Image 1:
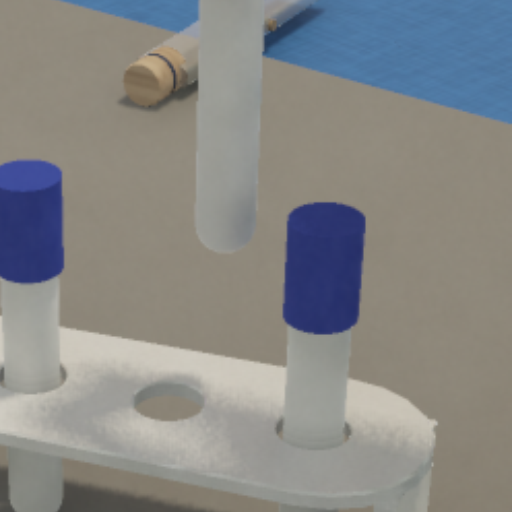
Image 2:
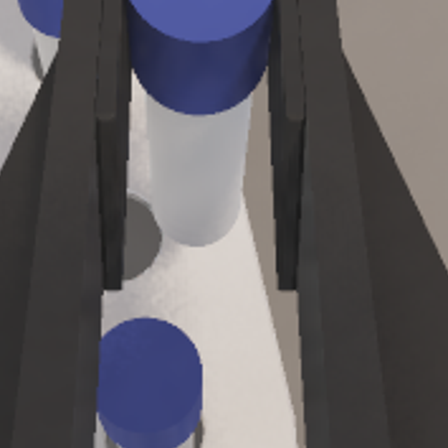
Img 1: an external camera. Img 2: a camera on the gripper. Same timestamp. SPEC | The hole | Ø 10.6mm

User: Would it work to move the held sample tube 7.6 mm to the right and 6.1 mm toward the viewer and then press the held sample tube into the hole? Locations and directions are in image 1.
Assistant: No. That move goes the wrong way. Move the held sample tube 7.6 mm to the left and 6.1 mm toward the viewer. Then slide it straight in.
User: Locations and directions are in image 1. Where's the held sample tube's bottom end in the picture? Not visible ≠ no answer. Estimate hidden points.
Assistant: (224, 249)
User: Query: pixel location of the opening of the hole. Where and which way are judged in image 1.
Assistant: (168, 400)
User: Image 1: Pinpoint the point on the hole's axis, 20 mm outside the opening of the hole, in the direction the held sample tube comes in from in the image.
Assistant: (170, 282)
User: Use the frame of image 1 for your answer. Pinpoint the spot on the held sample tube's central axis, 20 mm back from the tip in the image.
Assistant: (228, 121)
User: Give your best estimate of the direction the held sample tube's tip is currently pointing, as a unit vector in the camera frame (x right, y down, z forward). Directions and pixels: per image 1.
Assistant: [0.08, 0.83, 0.55]
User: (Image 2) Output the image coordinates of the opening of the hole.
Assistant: (114, 235)
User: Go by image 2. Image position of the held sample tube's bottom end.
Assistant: (195, 213)
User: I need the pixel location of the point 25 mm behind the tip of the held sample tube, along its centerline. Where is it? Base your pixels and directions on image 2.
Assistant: (197, 135)
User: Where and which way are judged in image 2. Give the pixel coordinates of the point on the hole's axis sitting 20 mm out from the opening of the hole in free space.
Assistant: (105, 185)
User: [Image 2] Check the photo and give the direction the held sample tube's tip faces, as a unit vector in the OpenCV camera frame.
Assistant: [-0.01, 0.35, 0.94]
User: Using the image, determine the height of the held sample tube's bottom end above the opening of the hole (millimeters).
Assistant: 22.2
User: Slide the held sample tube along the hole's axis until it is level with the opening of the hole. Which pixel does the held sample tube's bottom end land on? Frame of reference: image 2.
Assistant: (196, 266)
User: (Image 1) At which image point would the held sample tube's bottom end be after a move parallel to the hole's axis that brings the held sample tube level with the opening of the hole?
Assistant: (220, 379)
